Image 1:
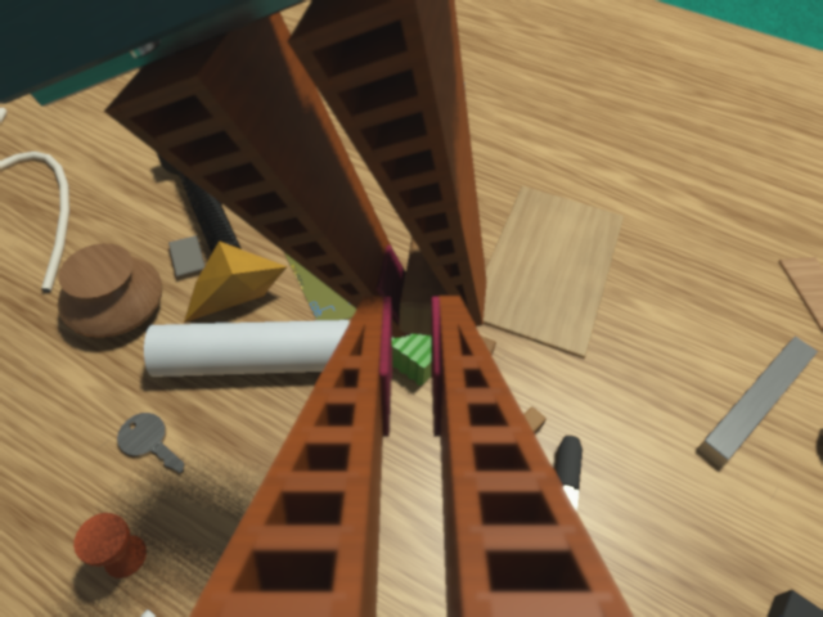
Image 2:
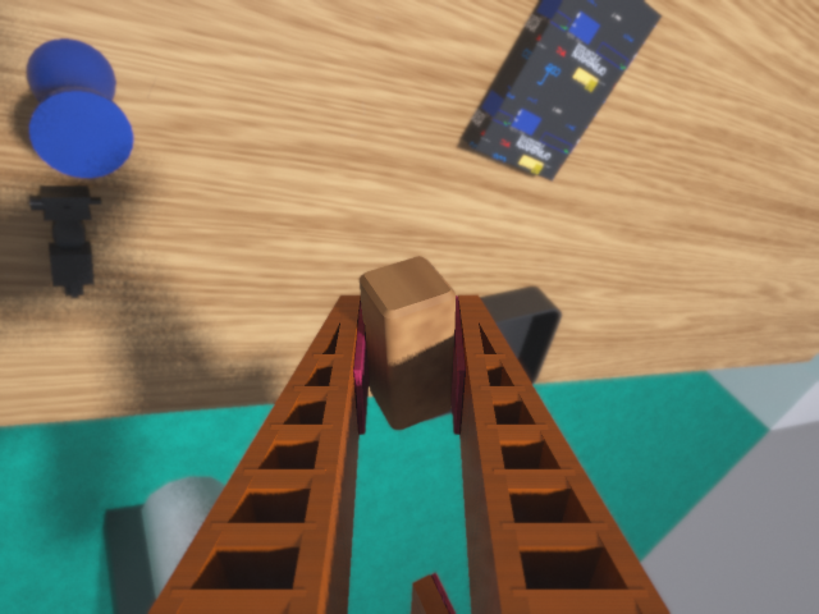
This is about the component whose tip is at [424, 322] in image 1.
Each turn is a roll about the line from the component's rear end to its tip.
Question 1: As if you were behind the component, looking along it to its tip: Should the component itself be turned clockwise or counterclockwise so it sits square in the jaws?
Clockwise

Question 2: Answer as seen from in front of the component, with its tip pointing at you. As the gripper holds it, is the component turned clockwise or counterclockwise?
Clockwise

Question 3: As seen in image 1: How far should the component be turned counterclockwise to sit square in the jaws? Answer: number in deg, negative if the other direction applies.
26
